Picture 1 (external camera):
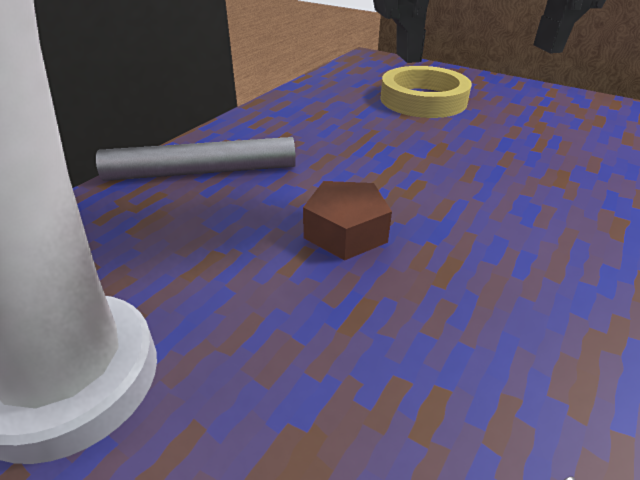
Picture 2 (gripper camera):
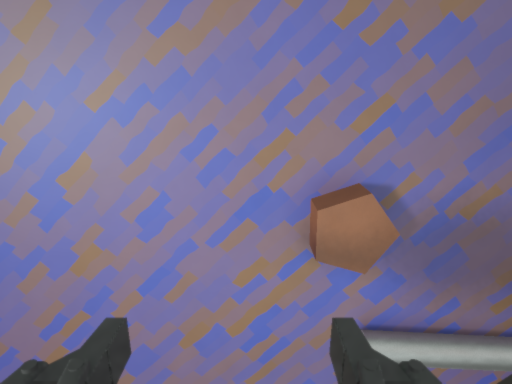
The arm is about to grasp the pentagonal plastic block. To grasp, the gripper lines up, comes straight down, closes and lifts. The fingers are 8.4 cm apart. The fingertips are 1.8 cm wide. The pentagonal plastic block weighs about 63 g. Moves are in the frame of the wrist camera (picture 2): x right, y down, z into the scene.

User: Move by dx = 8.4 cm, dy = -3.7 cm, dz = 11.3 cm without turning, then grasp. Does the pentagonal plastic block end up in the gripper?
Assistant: Yes.

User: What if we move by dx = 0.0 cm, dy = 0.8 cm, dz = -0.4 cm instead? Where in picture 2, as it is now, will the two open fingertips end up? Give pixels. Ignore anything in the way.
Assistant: (125, 359) and (332, 358)

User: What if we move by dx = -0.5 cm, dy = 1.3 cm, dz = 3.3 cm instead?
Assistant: (144, 331) and (306, 331)
